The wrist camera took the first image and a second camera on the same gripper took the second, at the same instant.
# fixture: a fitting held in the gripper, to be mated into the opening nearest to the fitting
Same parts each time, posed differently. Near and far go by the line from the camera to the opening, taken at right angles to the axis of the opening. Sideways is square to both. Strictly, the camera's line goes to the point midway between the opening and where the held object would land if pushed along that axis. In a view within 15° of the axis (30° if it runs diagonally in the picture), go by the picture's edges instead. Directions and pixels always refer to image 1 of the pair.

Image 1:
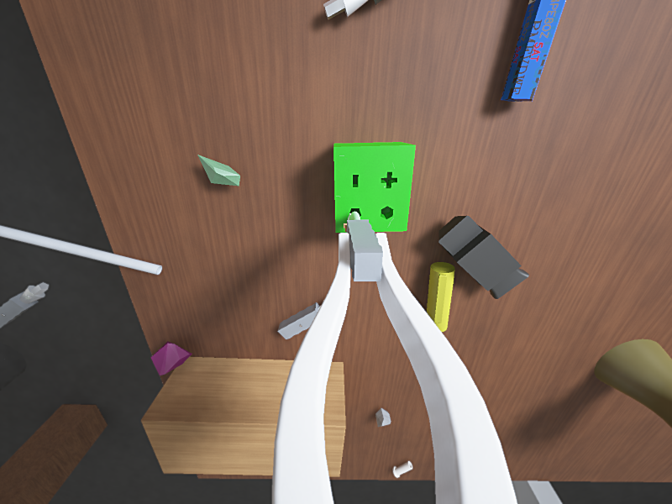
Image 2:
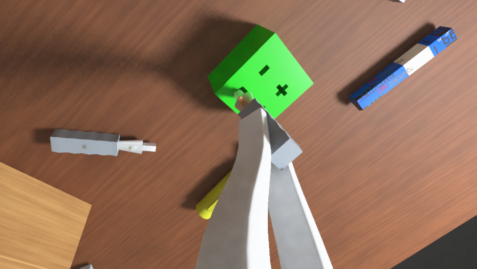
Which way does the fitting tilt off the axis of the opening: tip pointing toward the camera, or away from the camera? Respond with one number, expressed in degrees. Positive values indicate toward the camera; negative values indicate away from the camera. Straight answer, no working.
-2.2
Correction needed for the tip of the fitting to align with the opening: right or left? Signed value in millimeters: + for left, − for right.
-1.7
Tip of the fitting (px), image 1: (353, 217)

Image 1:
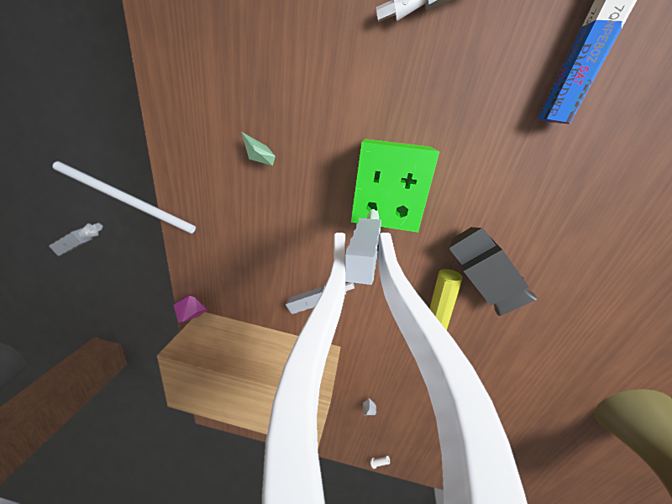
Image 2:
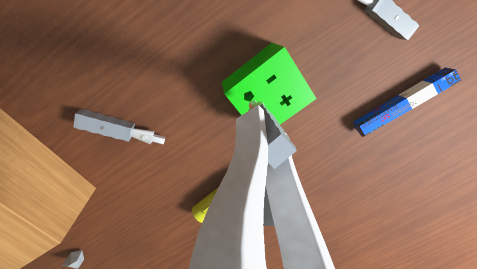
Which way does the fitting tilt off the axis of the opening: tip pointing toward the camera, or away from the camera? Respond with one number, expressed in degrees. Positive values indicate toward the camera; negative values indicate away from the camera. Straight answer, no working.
-0.3
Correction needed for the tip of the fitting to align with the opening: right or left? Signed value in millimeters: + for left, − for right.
1.6
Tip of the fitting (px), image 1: (373, 214)

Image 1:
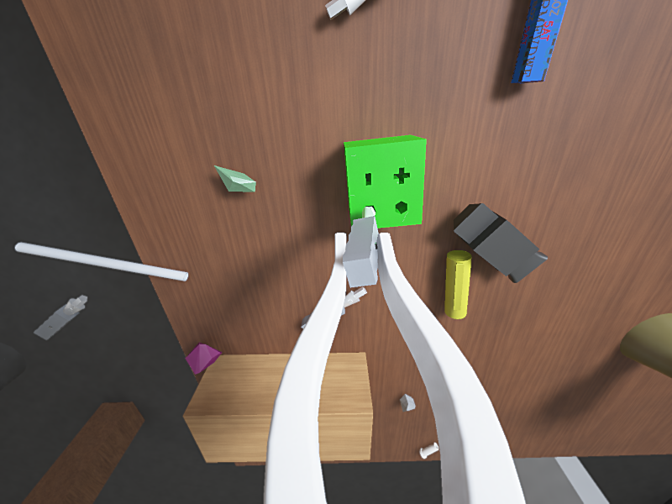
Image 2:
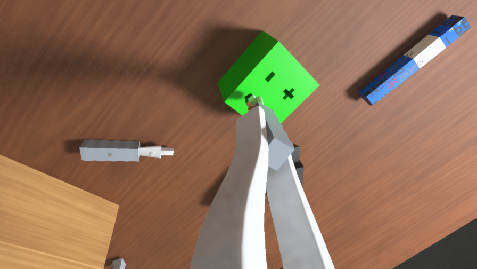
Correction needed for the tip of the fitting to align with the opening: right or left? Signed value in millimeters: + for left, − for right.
-0.4
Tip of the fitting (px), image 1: (369, 211)

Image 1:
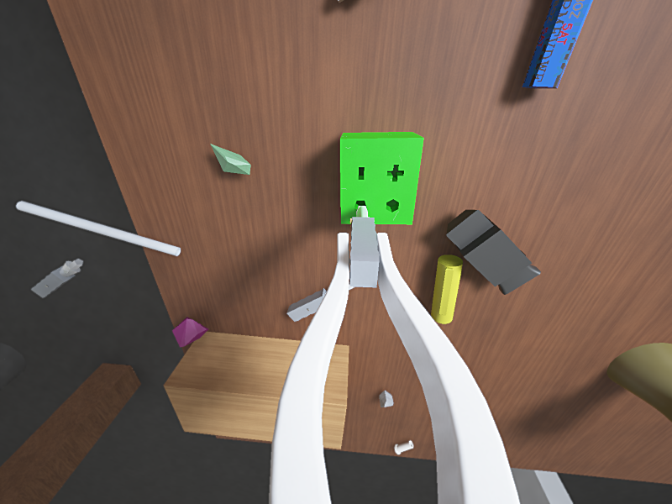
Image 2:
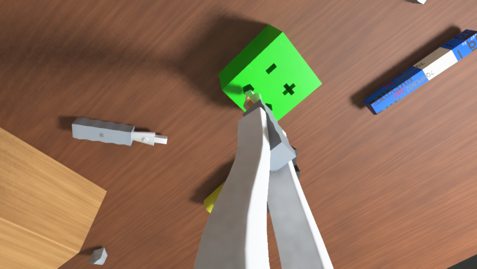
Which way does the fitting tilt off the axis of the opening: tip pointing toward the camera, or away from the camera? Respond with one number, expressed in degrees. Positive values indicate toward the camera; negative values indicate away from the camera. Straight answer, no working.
0.0
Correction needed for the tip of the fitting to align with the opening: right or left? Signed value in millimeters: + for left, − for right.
0.8
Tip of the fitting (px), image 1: (361, 210)
